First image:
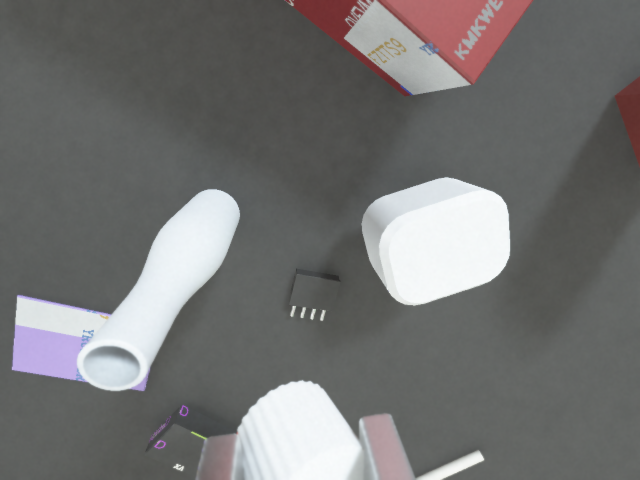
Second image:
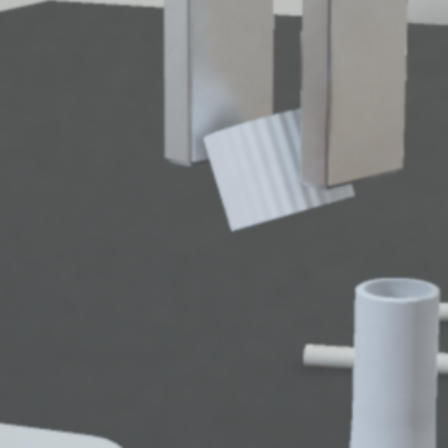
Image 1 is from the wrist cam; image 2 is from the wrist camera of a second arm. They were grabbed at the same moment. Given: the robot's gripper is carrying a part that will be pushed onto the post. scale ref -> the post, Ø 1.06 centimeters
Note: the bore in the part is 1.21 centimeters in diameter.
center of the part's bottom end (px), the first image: [284, 423]
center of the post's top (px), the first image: [112, 366]
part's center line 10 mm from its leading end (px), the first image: [309, 474]
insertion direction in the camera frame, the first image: [-0.12, -0.36, 0.93]
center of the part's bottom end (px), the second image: [293, 212]
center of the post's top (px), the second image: [398, 288]
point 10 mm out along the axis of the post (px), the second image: [400, 212]
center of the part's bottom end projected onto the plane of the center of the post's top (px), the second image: [293, 236]
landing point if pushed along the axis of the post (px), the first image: [284, 407]

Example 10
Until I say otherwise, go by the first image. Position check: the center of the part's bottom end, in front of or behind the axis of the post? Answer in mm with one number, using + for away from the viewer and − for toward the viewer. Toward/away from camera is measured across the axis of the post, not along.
3.5

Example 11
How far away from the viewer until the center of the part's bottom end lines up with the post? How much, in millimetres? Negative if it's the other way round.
-3.5

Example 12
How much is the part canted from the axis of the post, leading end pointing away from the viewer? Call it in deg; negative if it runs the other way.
8

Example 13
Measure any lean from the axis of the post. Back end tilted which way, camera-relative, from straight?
Toward the camera.

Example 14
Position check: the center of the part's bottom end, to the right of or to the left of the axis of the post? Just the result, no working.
right

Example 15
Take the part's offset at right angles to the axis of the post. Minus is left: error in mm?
30.4 mm

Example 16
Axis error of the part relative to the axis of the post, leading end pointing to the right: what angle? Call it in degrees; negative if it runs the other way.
-20

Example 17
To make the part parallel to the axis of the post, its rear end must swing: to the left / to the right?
left
